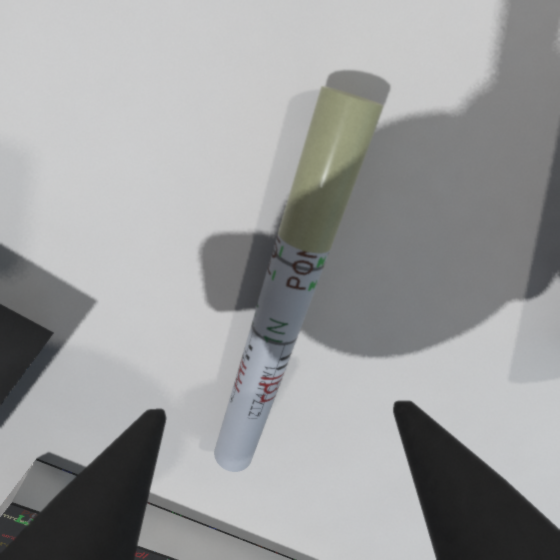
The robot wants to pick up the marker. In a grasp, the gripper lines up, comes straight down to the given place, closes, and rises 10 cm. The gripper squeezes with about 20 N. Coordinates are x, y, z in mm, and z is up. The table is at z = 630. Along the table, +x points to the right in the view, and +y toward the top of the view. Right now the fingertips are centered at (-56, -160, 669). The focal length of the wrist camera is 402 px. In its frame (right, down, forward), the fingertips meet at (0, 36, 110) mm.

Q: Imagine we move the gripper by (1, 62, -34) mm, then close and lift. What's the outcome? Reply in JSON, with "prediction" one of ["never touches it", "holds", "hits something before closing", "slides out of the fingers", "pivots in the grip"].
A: {"prediction": "holds"}

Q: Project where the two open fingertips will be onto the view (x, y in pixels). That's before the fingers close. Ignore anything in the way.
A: (162, 150) and (394, 144)

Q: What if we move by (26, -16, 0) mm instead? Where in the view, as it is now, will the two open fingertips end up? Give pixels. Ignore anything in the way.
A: (261, 450) and (472, 443)

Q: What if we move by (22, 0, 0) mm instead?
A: (246, 412) and (472, 405)
